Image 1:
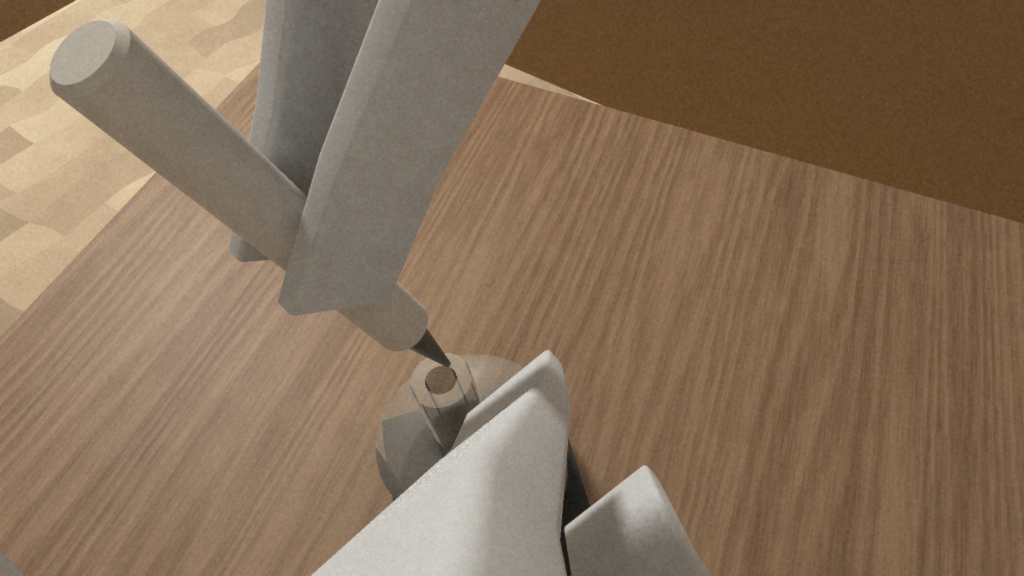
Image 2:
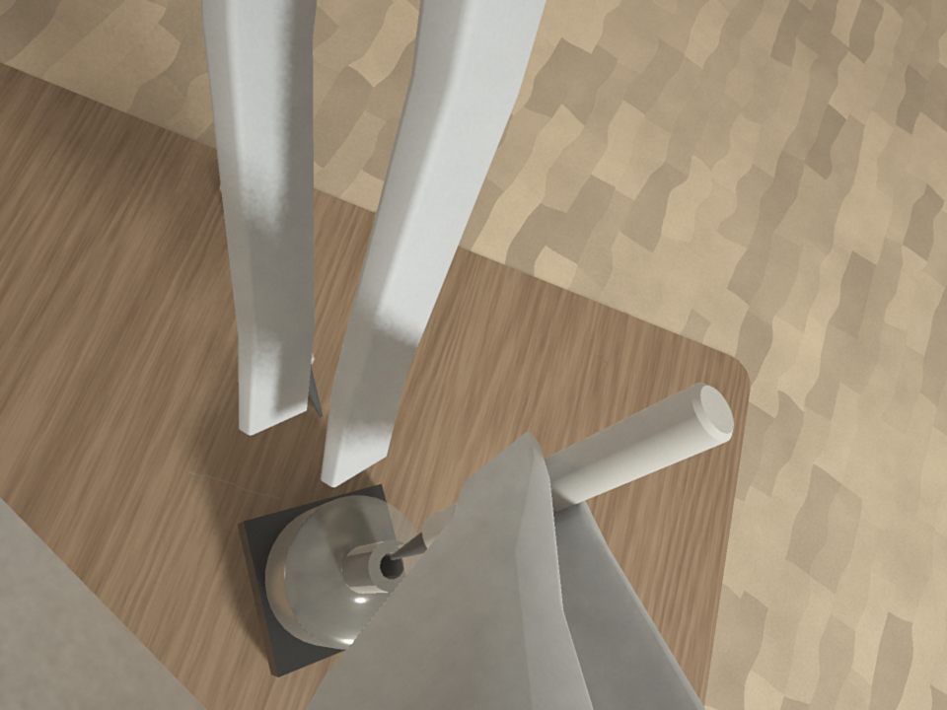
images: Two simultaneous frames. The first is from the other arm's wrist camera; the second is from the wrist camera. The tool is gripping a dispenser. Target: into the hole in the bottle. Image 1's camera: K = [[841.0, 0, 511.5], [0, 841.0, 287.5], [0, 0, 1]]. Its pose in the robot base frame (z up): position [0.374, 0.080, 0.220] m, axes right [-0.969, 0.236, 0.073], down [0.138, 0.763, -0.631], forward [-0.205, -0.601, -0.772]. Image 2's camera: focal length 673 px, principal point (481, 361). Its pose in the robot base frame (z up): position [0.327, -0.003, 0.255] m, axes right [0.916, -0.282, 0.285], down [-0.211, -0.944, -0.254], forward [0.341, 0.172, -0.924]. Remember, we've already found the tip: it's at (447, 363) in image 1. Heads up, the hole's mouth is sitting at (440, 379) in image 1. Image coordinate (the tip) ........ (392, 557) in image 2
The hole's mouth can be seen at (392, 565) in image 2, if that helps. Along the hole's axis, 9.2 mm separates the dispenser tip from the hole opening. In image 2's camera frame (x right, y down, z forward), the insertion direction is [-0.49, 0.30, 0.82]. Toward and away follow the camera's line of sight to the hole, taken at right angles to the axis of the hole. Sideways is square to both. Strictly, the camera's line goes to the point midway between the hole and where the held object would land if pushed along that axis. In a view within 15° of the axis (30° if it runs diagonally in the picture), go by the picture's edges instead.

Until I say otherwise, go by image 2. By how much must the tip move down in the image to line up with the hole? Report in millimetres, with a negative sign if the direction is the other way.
+2.1

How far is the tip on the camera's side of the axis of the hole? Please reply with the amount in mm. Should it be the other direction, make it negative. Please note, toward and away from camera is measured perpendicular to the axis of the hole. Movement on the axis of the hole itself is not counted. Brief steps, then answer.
Image 2: tip at (392, 557), hole at (392, 565)
Image 1: tip at (447, 363), hole at (440, 379)
Let g be the gap along the axis, d the offset away from image 2's camera, and s the offset downward in image 2
s ≈ -2.1 mm
In image 2 it looks 0.2 mm out along the axis: 0.38 g + 0.92 d + 0.01 s = 0.2
In image 1 it looks 2.3 mm out along the axis: 0.54 g + 0.29 d + 0.79 s = 2.3
Solving: g = 9.3 mm, d = -3.6 mm
So: +3.6

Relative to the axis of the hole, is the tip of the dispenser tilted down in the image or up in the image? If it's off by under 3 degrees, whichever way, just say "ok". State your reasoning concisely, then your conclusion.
Tip at (392, 557)
50 mm back along its center line: (521, 498)
If it were straight, that would be at (491, 542)
The difference has a component of 40.3 px up in the image
At about 5.15 px/mm, that's 40.3 / 5.15 = 7.8 mm
Its tail end leans asin(7.8 / 50) = 9° that way, so its tip points down in the image
So: down

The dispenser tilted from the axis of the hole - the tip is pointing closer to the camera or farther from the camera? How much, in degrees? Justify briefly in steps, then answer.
Tip at (392, 557)
50 mm back along its center line: (521, 498)
If it were straight, that would be at (491, 542)
The difference has a component of 39.8 px farther from the camera
At about 4.24 px/mm, that's 39.8 / 4.24 = 9.4 mm
Its tail end leans asin(9.4 / 50) = 11° that way, so its tip points closer to the camera
So: 11 degrees closer

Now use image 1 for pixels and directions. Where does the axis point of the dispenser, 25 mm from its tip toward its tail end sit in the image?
(392, 317)

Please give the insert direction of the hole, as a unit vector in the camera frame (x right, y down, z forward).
[0.16, 0.58, 0.80]

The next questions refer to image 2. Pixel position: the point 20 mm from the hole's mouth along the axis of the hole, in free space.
(423, 561)

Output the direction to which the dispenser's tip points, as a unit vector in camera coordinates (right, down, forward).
[-0.62, 0.43, 0.66]

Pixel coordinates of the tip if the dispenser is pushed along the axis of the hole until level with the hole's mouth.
(378, 559)

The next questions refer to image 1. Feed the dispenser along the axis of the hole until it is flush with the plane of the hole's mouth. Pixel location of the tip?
(457, 386)

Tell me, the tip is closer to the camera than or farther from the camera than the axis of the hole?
closer

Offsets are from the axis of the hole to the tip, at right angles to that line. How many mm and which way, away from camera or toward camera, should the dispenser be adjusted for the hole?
3.2 mm away from the camera.

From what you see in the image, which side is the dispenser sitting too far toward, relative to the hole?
The right

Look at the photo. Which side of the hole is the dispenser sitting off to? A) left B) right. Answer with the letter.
B
